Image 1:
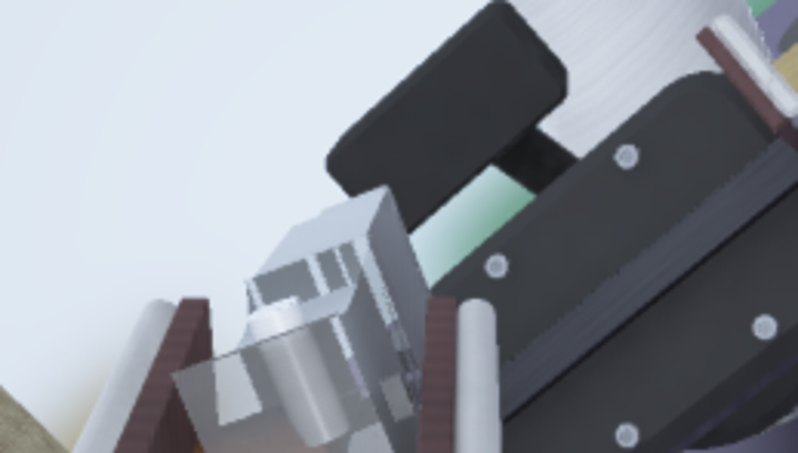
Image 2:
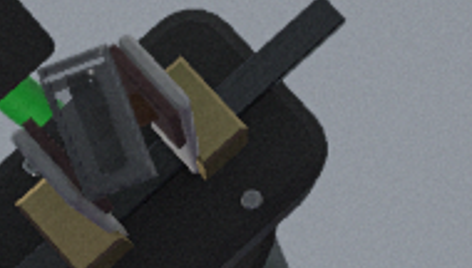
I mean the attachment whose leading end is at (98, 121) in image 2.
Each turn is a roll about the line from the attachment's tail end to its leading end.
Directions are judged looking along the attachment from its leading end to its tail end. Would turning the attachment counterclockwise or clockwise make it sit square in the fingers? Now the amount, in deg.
20.8° counterclockwise

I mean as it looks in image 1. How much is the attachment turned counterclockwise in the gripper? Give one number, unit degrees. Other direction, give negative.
20.8

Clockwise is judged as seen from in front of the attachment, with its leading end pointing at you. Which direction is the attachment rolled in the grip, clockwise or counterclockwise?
Clockwise
